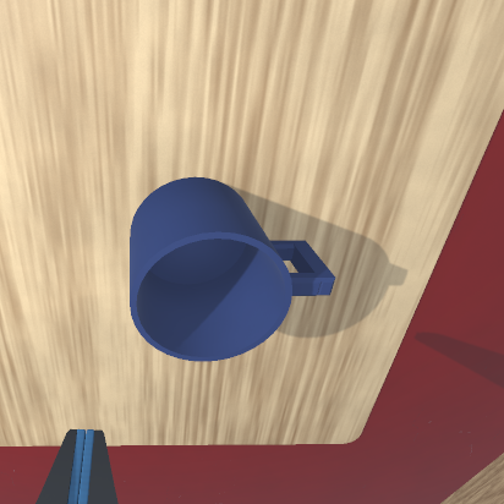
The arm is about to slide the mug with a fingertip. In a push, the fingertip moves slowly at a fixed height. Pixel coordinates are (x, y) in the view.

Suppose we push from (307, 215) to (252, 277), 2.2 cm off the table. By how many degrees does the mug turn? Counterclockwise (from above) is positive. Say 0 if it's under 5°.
-33
